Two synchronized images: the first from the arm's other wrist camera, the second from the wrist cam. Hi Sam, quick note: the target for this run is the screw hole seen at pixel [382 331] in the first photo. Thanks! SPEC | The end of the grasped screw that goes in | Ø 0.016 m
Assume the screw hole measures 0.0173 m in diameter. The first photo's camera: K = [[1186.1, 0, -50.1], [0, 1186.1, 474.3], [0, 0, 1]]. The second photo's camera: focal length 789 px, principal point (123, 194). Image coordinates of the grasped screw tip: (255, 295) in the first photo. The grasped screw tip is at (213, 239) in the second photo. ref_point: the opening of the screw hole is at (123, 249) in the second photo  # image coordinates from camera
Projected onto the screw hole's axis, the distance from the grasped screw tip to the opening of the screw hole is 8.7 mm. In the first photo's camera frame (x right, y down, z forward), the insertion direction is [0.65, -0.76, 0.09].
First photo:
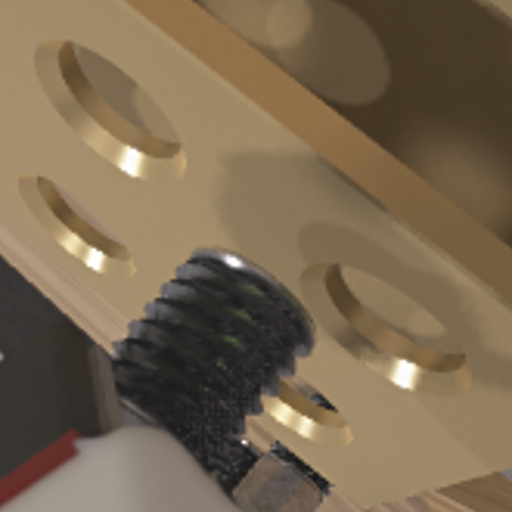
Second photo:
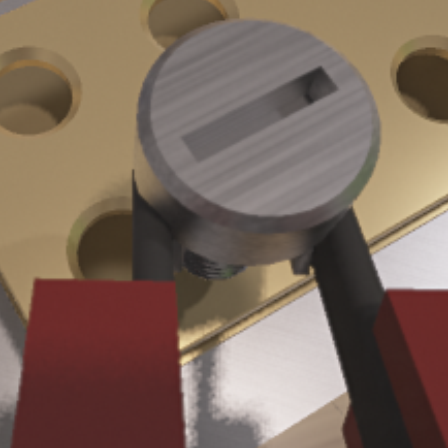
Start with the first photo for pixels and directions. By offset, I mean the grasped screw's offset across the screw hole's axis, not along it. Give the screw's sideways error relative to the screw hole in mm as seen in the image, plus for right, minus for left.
-12.2 mm

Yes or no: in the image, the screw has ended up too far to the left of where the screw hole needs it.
Yes

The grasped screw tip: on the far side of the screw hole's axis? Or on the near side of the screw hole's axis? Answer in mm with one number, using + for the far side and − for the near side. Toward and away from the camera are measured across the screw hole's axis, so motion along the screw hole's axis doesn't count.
-9.1

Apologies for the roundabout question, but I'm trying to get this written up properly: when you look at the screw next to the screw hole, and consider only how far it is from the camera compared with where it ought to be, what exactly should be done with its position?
Move it farther from the camera

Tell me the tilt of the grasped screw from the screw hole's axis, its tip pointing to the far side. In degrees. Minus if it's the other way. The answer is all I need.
-1

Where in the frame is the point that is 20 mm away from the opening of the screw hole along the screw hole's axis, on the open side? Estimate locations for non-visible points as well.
(265, 474)

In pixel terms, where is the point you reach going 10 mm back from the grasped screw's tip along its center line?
(192, 371)

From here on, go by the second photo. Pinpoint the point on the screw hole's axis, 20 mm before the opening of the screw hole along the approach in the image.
(128, 210)

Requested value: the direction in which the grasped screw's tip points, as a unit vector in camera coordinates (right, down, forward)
[-0.03, 0.40, 0.92]

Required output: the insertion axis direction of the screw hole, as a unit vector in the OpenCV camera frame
[-0.04, 0.38, 0.93]

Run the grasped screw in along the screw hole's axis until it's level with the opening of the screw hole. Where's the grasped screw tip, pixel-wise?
(206, 254)

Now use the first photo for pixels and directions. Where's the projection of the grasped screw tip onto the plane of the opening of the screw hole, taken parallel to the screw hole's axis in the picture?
(310, 231)

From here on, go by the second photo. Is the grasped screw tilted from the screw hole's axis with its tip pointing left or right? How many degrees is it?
1° right

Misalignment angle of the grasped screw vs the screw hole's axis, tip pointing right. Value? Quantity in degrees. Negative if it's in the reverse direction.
1
